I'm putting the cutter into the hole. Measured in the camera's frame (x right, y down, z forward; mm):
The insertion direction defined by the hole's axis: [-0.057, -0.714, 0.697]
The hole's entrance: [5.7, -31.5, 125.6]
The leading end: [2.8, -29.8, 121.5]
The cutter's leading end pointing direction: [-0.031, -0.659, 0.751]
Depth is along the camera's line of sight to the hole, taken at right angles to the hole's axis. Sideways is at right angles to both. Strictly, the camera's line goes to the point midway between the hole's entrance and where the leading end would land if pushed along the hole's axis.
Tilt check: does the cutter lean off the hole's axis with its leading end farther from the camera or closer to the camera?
farther

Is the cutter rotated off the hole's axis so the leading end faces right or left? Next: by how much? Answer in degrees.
right, 1 deg

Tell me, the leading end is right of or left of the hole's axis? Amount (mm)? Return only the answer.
left, 2.9 mm

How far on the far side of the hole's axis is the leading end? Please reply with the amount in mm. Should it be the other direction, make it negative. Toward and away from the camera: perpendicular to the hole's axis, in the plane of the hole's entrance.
-2.2
